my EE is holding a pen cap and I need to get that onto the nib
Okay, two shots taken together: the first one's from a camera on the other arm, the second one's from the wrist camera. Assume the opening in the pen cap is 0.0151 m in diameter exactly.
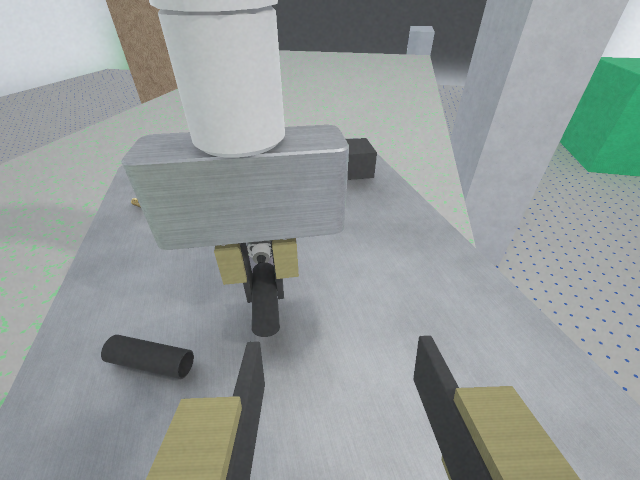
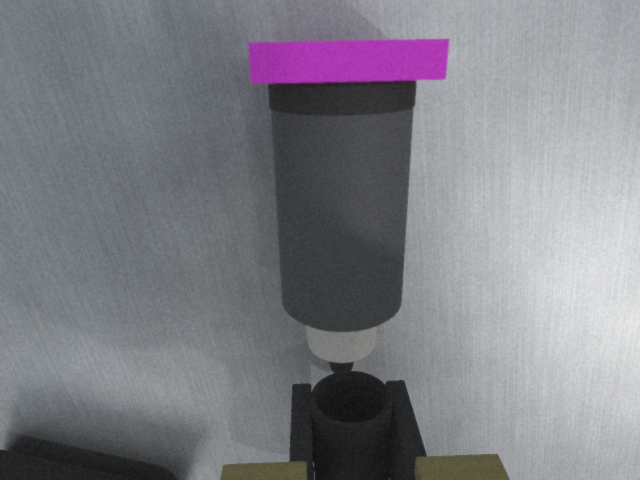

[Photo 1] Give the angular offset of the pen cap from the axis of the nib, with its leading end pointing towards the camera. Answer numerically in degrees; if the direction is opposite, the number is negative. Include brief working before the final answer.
If it were straight, the pen cap would be seen about 44° from end-on
It's seen about 42° from end-on
Its tail end leans 44 - 42 = 2° nearer to the camera, so its leading end points further from the camera
Answer: -2
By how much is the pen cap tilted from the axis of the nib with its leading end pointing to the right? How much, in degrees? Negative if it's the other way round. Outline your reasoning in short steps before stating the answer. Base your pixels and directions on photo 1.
Leading end at (264, 270)
50 mm back along its center line: (265, 326)
If it were straight, that would be at (264, 327)
The difference has a component of 0.9 px to the right
At about 1.66 px/mm, that's 0.9 / 1.66 = 0.5 mm
Its tail end leans asin(0.5 / 50) = 1° that way, so its leading end points to the left
Answer: -1
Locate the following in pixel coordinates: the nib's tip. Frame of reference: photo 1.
(261, 263)
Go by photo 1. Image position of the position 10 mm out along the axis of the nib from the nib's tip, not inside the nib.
(261, 273)
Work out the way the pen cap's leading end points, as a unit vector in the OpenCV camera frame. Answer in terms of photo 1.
[-0.16, -0.60, 0.79]
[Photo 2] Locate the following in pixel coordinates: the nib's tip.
(341, 367)
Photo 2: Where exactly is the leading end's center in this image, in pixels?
(351, 395)
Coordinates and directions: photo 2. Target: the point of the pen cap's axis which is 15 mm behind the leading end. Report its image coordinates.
(351, 450)
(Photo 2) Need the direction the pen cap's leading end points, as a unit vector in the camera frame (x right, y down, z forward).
[-0.03, -0.93, -0.36]
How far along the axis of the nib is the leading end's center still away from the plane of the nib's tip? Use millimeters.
7.5 mm
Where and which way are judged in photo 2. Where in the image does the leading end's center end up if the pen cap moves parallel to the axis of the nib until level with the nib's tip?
(351, 366)
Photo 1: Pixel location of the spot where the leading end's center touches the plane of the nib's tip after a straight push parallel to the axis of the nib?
(264, 263)
